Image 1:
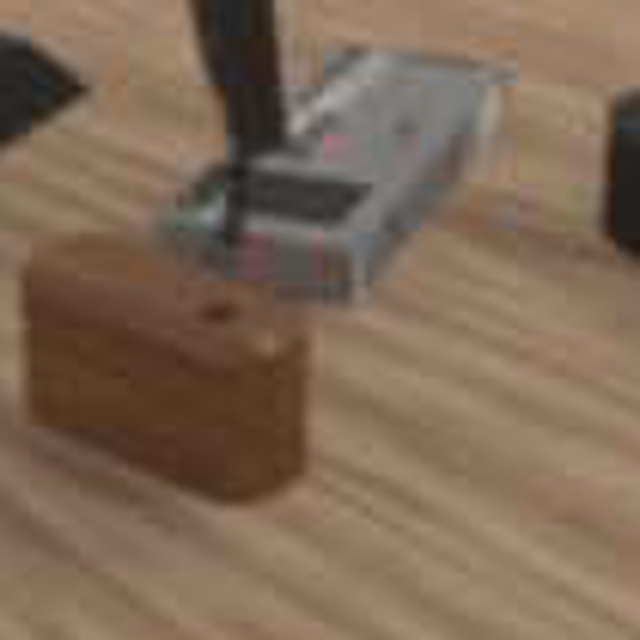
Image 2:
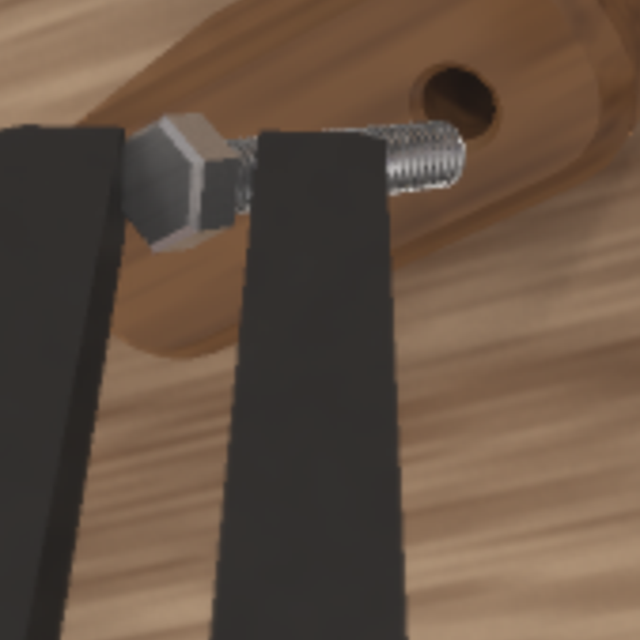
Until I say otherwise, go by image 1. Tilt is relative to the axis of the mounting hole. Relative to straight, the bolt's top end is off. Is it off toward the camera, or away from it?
away
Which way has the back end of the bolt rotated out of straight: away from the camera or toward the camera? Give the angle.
Away from the camera, 26°
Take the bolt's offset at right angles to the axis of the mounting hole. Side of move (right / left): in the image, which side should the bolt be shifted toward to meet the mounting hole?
Left
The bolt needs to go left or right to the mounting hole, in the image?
Left
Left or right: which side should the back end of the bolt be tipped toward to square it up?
Left
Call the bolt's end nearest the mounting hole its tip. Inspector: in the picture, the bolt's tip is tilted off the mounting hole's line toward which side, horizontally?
Left
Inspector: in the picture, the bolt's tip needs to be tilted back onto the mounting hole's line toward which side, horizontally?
Right
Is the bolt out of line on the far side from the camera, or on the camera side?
On the camera side, 2.0 mm.
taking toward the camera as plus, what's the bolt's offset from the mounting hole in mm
+2.0 mm
